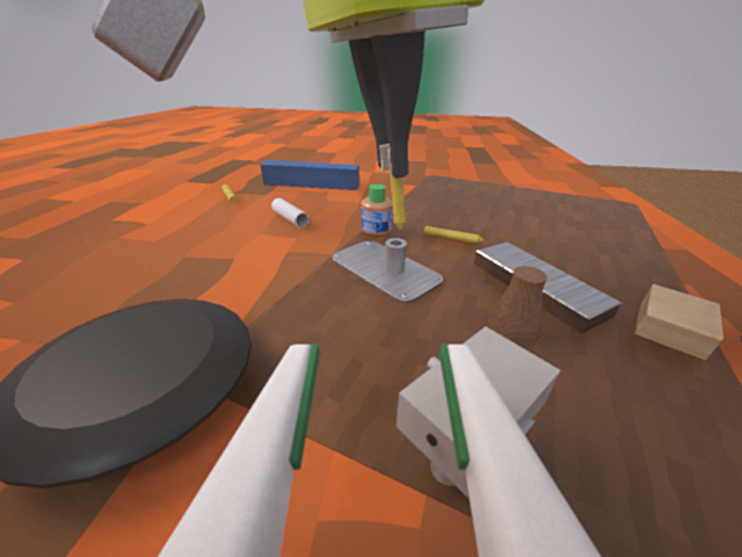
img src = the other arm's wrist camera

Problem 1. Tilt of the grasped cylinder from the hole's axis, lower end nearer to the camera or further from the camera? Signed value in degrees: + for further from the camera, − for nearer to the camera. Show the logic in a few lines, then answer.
If it were straight, the grasped cylinder would be seen about 66° from end-on
It's seen about 79° from end-on
Its upper end leans 79 - 66 = 13° further from the camera, so its lower end points nearer to the camera
Final answer: -13

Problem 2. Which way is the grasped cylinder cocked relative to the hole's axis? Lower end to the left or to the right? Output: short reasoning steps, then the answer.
Lower end at (400, 229)
30 mm back along its center line: (397, 182)
If it were straight, that would be at (403, 184)
The difference has a component of 6.1 px to the left
At about 1.58 px/mm, that's 6.1 / 1.58 = 3.9 mm
Its upper end leans asin(3.9 / 30) = 7° that way, so its lower end points to the right
Final answer: Right

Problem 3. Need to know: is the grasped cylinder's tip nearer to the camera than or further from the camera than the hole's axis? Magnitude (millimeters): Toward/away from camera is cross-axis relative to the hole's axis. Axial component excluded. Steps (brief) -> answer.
Lower end at (400, 229), hole at (396, 243)
Gap along the axis ≈ 11.5 mm
Pushed straight in, it lands at (399, 244)
Its miss has a component of 1.3 px nearer to the camera
Scale that way ≈ 0.65 px/mm
Offset = 1.3 / 0.65 = 2.0 mm
Final answer: Nearer, 2.0 mm
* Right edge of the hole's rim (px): (402, 243)
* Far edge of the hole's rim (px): (396, 240)
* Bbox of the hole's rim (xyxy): [390, 240, 402, 245]
